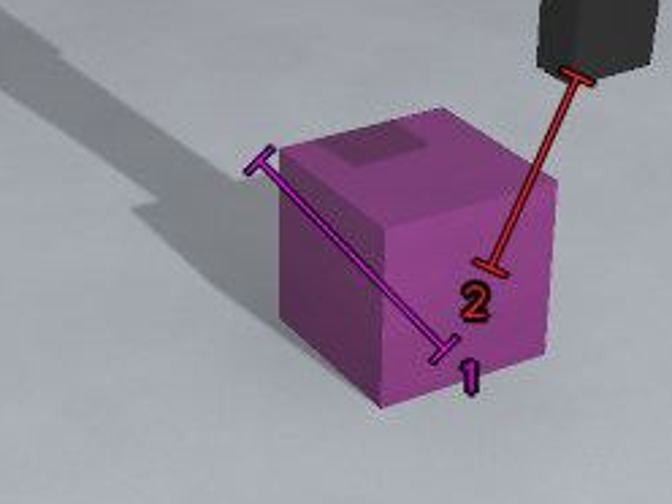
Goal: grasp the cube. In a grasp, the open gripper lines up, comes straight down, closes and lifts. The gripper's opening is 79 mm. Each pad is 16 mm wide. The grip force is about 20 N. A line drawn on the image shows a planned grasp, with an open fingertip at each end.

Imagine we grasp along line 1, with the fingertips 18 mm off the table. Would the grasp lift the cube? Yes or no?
Yes
